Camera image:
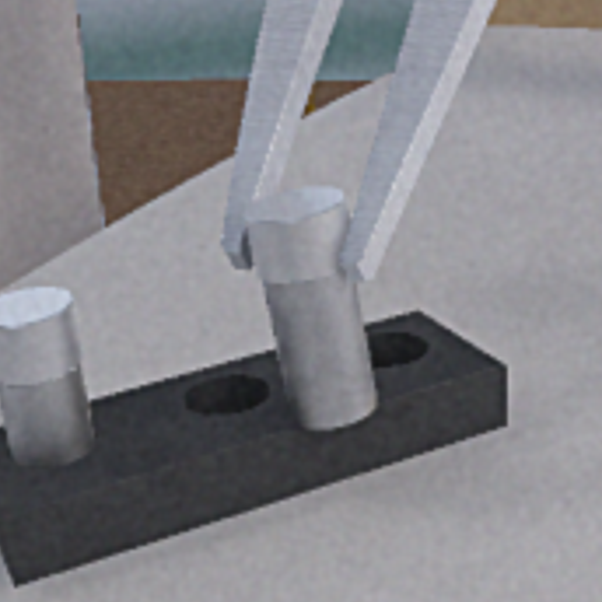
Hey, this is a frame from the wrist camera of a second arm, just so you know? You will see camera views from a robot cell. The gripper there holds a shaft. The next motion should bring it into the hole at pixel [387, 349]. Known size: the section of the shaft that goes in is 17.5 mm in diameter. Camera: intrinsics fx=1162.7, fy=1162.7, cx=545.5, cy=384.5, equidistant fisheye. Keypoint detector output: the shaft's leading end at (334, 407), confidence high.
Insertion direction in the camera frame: [0.01, 0.90, 0.44]
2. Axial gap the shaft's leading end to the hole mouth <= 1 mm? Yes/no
Yes
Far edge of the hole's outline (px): (384, 332)
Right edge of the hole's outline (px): (428, 345)
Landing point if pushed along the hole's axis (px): (334, 411)
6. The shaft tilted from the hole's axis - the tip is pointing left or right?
Right
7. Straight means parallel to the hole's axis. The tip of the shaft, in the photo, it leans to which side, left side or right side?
right
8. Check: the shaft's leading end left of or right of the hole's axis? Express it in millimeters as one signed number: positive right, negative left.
-12
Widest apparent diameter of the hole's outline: 84 px
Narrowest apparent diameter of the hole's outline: 34 px
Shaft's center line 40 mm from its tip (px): (297, 217)
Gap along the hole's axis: 1 mm
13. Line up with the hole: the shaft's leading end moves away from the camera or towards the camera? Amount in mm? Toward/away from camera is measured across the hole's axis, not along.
Away, 28 mm
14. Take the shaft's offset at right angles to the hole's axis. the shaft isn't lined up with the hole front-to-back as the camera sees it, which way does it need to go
back, away from the camera
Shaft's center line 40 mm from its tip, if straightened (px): (316, 215)
